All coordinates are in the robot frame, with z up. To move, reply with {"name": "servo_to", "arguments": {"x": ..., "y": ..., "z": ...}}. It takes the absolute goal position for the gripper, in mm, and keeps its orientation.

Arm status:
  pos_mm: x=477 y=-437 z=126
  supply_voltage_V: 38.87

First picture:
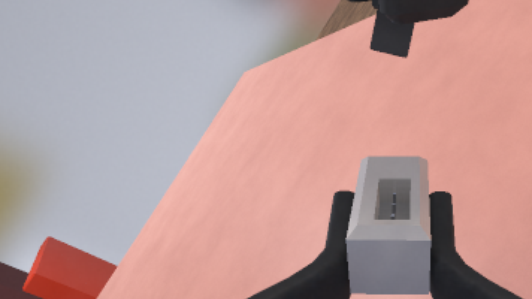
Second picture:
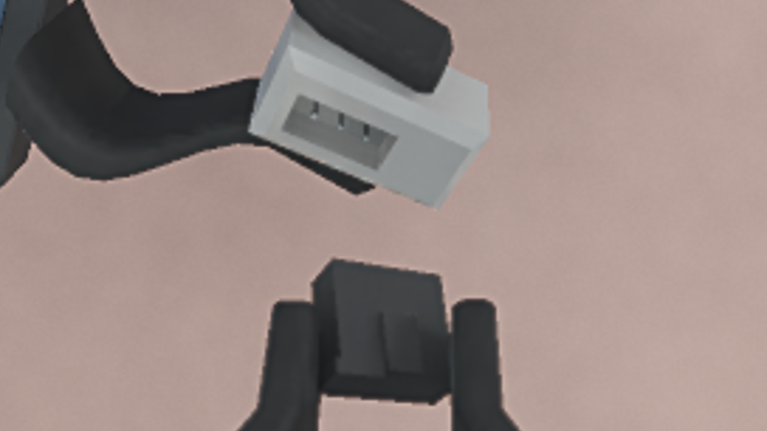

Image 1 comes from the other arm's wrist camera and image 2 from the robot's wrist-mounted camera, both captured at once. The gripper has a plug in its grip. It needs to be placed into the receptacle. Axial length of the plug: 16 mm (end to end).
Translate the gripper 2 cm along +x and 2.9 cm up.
{"name": "servo_to", "arguments": {"x": 497, "y": -437, "z": 155}}
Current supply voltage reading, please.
38.87 V
